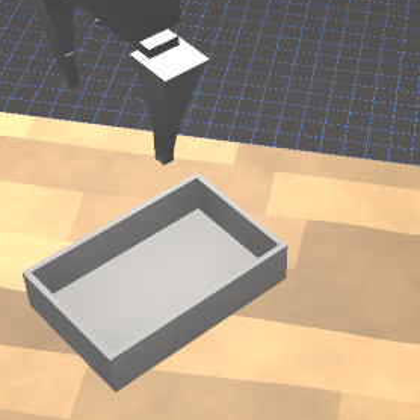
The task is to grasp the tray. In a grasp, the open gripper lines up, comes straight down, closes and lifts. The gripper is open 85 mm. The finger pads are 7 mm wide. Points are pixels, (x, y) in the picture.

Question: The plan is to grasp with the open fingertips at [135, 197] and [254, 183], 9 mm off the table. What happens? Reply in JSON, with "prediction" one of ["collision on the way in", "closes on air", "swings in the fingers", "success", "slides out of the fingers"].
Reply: {"prediction": "closes on air"}
